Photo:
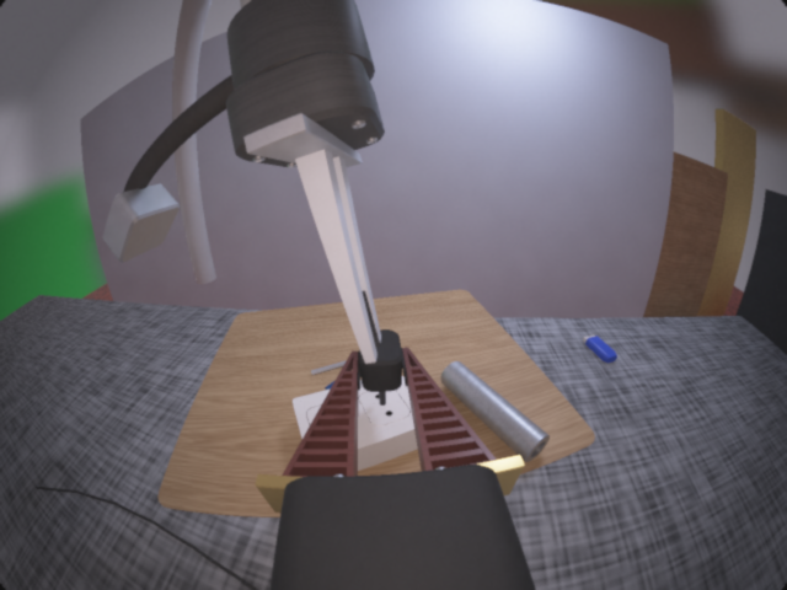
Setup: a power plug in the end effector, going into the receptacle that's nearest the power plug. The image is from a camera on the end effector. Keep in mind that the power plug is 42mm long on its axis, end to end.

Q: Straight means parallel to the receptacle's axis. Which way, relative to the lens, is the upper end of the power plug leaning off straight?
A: Toward the lens
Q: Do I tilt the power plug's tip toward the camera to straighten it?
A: Yes.
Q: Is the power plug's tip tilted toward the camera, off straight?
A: No.
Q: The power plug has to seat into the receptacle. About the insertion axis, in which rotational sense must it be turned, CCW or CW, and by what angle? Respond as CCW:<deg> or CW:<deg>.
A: CCW:20
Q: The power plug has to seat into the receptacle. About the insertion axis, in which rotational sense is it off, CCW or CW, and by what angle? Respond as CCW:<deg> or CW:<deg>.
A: CW:20
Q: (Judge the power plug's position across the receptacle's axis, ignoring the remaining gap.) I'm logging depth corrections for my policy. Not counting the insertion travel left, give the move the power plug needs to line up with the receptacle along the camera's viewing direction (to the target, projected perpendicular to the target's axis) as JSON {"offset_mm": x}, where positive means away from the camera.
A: {"offset_mm": 5}
